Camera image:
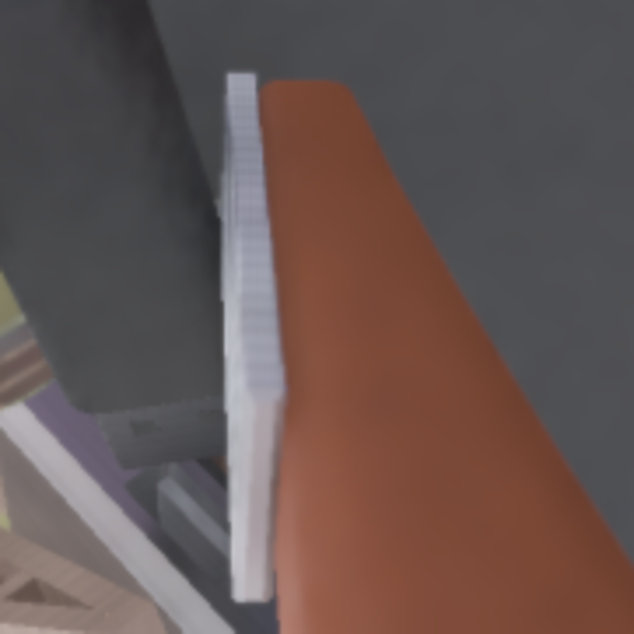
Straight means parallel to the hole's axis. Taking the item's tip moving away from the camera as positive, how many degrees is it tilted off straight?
7.6°

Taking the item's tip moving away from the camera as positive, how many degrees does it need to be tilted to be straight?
-7.6°

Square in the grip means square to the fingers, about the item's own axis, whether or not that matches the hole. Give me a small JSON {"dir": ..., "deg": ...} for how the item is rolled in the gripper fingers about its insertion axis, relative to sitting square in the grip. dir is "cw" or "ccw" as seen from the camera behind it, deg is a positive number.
{"dir": "ccw", "deg": 2.8}

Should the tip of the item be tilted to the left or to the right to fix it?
The tip should be tilted to the left.

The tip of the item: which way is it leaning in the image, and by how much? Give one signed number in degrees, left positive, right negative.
-11.2°

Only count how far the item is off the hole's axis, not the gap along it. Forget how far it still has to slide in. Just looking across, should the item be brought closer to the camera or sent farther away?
closer

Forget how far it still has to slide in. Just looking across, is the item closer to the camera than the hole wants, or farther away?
farther away

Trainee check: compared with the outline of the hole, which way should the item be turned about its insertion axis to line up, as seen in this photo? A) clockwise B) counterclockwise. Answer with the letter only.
A

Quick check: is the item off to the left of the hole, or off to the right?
It's off to the right.

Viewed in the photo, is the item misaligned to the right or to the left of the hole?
Right
